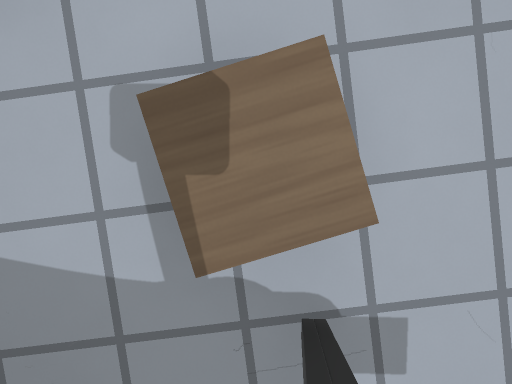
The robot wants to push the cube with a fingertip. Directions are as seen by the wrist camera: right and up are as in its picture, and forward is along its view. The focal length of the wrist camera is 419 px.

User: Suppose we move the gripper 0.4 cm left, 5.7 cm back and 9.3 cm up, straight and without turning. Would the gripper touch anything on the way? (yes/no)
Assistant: yes

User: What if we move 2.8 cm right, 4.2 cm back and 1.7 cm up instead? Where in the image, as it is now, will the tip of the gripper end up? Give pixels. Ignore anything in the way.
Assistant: (434, 312)

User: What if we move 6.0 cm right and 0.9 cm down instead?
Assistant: (474, 349)

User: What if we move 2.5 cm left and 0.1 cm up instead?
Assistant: (247, 323)
